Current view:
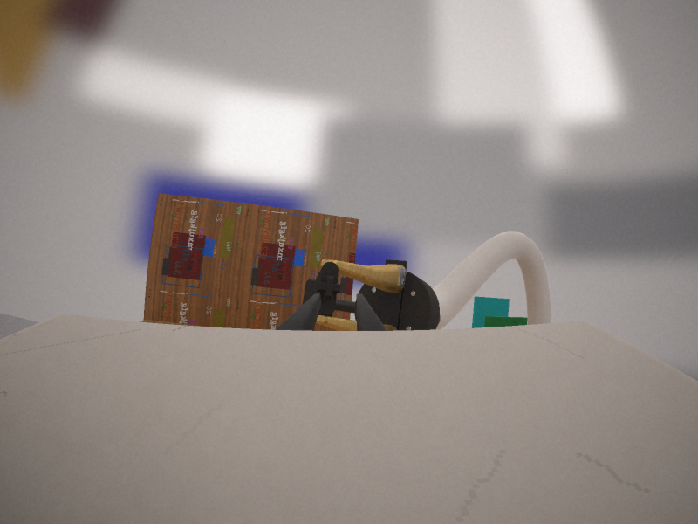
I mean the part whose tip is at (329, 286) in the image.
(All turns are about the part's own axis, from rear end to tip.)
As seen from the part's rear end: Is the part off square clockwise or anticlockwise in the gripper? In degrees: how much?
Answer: 4° clockwise
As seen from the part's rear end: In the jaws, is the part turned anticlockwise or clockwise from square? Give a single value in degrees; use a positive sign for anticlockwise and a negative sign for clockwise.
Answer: -4
